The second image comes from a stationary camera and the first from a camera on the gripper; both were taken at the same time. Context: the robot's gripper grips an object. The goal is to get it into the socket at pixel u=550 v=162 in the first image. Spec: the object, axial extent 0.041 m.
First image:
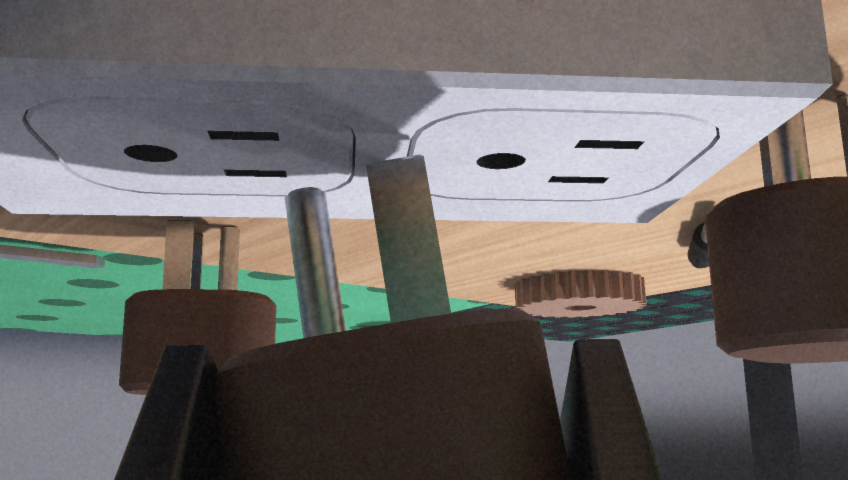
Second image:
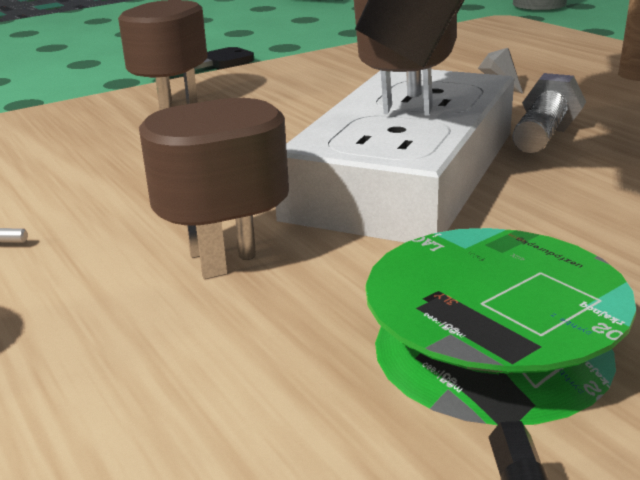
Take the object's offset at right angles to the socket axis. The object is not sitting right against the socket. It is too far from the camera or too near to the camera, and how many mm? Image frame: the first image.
Too near to the camera, by 2.0 mm.
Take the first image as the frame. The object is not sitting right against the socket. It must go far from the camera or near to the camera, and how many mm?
Far from the camera, by 2.0 mm.
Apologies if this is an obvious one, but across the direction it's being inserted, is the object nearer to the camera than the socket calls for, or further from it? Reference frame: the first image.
nearer
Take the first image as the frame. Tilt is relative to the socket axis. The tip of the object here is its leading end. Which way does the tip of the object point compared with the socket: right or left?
Left
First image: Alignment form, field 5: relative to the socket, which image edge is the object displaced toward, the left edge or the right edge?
Left edge
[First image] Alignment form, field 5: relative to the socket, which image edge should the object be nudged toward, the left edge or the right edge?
Right edge
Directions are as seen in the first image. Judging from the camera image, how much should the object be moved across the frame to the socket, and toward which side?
22.8 mm toward the right
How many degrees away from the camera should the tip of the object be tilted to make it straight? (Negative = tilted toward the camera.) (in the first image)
2°
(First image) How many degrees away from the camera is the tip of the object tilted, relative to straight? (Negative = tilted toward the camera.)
-2°
